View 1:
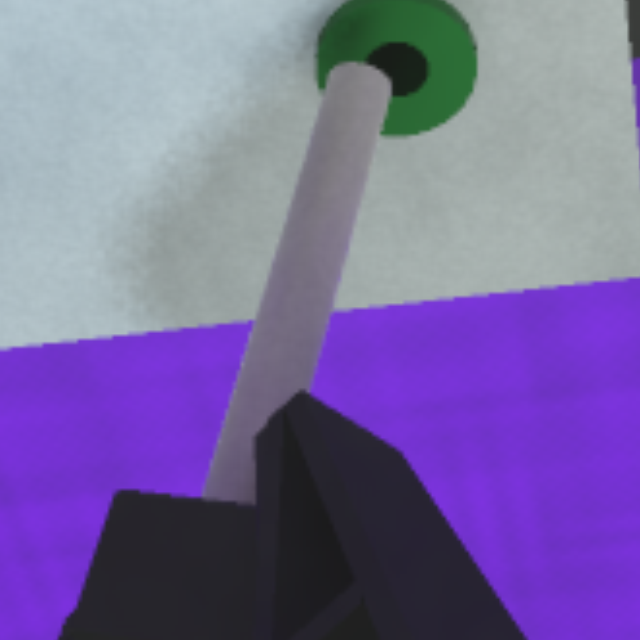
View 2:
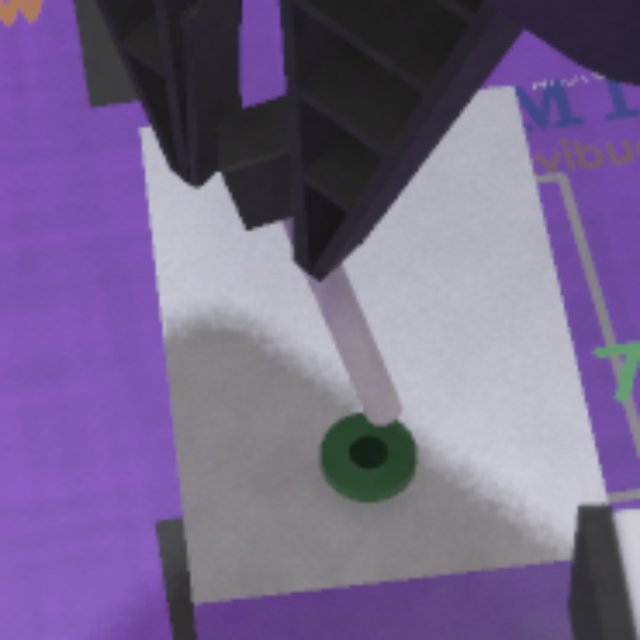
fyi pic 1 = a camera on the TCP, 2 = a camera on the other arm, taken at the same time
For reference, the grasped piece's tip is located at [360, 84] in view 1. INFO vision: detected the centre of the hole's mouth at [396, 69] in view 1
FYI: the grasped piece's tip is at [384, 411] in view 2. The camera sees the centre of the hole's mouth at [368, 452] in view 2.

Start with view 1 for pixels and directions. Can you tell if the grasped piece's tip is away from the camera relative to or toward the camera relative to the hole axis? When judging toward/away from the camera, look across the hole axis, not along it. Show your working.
View 1: leading end at [360, 84], hole at [396, 69]
View 2: leading end at [384, 411], hole at [368, 452]
Let g be the gap along the axis, d the offset away from view 1's camera, and s the offset to the right in view 1
s ≈ -2.8 mm
In view 1 it looks 1.0 mm out along the axis: 0.52 g + 0.85 d + 0.02 s = 1.0
In view 2 it looks 2.1 mm across the axis (right is positive): -1.0 d - 0.01 s = 2.1
Solving: g = 5.4 mm, d = -2.1 mm
=> toward

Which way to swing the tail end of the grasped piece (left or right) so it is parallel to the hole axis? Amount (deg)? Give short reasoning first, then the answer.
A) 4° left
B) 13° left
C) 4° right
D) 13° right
Leading end at [360, 84]
30 mm back along its center line: [260, 429]
If it were straight, that would be at [359, 344]
The difference has a component of 104.3 px left
At about 15.95 px/mm, that's 104.3 / 15.95 = 6.5 mm
Its tail end leans asin(6.5 / 30) = 13° that way, so its leading end points right
=> D

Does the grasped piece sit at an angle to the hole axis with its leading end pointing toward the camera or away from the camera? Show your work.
Leading end at [360, 84]
30 mm back along its center line: [260, 429]
If it were straight, that would be at [359, 344]
The difference has a component of 106.3 px away from the camera
At about 12.12 px/mm, that's 106.3 / 12.12 = 8.8 mm
Its tail end leans asin(8.8 / 30) = 17° that way, so its leading end points toward the camera
=> toward
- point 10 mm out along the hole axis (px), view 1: [398, 141]
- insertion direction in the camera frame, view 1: [0.03, -0.52, 0.86]
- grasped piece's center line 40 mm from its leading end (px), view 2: [284, 178]
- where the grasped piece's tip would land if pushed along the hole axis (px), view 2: [384, 434]
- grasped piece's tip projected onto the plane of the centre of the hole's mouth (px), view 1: [360, 47]

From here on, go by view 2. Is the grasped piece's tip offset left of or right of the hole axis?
right
